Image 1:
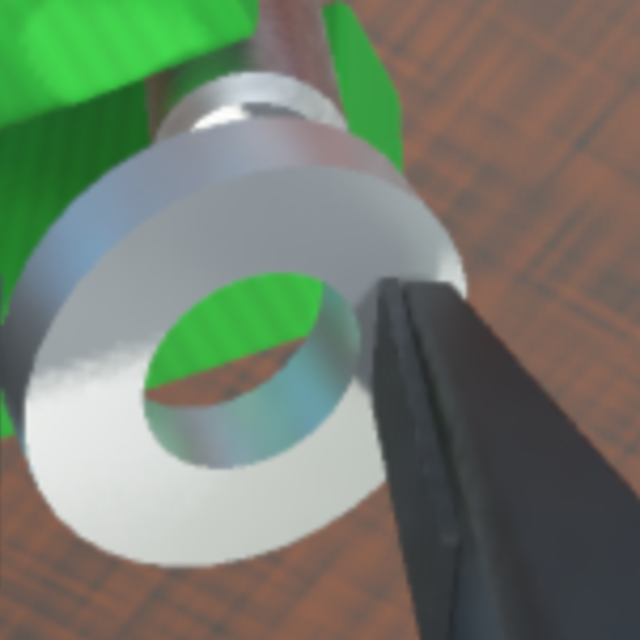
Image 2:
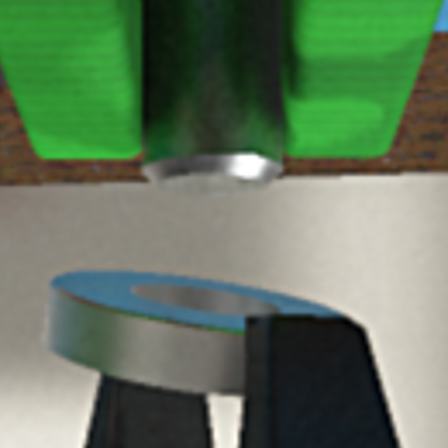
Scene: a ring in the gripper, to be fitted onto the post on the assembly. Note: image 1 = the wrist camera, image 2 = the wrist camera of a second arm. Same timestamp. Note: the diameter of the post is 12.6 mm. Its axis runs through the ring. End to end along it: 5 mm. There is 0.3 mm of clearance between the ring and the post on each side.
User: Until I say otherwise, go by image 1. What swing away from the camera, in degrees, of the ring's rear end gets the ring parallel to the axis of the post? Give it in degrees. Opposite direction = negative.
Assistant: -4
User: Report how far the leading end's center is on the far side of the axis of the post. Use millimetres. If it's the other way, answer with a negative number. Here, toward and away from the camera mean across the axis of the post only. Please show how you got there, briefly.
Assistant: Image 1: leading end at (217, 314), post at (254, 171)
Image 2: leading end at (205, 299), post at (212, 185)
Let g be the gap along the axis, d the offset away from image 1's camera, and s the offset to the right in image 1
s ≈ -3.3 mm
In image 1 it looks 7.6 mm out along the axis: 0.56 g + 0.83 d + 0.02 s = 7.6
In image 2 it looks 9.7 mm out along the axis: 0.98 g - 0.07 d + 0.19 s = 9.7
Solving: g = 10.7 mm, d = 2.0 mm
Answer: +2.0
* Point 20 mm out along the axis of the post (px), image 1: (287, 385)
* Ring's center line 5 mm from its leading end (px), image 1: (250, 369)
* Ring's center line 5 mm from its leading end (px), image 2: (197, 355)
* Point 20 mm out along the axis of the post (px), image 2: (215, 408)
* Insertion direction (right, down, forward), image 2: [-0.01, -1.00, 0.02]
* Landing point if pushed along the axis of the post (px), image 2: (204, 176)
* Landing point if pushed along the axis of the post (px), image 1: (204, 206)
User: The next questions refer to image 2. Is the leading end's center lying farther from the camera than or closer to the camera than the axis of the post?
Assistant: Closer
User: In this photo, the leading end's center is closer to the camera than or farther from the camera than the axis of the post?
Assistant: Closer
